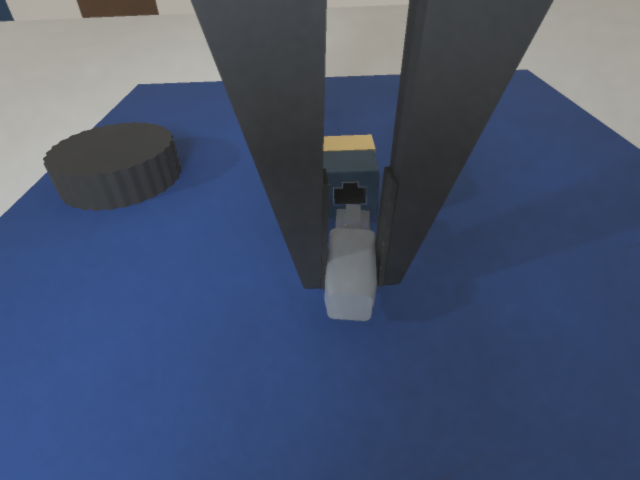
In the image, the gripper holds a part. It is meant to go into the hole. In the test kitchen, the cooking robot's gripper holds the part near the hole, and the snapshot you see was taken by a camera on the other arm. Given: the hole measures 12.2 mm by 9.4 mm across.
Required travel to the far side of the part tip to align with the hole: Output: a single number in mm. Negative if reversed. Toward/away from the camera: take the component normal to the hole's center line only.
-1.7

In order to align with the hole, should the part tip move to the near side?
Yes
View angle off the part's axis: 36 degrees
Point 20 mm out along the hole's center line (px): (354, 226)

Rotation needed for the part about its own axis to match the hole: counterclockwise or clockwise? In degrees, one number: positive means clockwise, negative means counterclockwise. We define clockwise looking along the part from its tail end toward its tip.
-3

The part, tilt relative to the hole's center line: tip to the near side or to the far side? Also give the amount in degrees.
0 degrees
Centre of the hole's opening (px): (350, 196)
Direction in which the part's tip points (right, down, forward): [0.08, -0.62, 0.78]

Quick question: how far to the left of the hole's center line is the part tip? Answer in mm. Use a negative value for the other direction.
+0.2
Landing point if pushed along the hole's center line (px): (350, 199)
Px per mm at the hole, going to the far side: 2.2
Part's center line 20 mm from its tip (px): (351, 252)
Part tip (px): (352, 216)

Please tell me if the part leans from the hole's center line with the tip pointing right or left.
Right
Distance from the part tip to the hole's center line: 1.7 mm
